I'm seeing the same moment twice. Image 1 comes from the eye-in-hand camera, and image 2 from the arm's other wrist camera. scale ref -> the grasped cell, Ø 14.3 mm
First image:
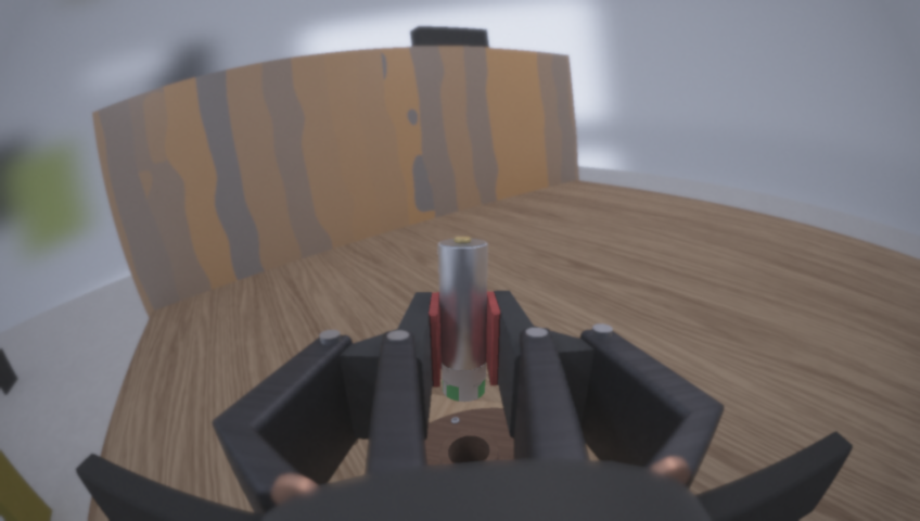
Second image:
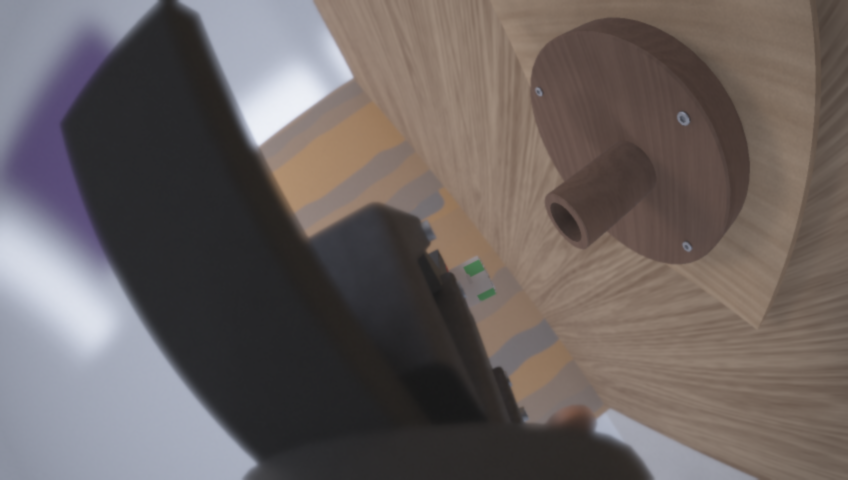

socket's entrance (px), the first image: (468, 451)
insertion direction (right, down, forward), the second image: [0.82, -0.57, 0.01]
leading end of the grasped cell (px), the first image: (464, 390)
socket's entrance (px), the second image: (565, 222)
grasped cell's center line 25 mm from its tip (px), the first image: (463, 322)
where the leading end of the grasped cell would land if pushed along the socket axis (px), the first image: (473, 450)
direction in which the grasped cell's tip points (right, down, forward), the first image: [0.02, 0.97, 0.25]
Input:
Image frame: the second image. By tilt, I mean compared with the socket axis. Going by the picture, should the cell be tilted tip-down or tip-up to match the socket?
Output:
tip-up
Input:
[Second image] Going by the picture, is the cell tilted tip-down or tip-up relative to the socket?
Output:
tip-down
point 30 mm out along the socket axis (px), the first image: (459, 397)
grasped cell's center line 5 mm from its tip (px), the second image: (474, 281)
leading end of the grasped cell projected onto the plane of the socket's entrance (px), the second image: (563, 218)
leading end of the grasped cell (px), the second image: (487, 274)
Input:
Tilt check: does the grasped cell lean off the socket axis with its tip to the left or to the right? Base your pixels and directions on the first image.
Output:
left
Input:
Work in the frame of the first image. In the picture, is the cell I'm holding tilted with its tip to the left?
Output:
Yes
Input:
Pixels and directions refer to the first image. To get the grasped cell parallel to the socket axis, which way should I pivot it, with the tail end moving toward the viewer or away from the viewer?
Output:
toward
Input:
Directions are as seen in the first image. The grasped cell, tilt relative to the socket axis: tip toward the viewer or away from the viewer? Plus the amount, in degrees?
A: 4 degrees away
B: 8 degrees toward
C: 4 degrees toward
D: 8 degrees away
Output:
B
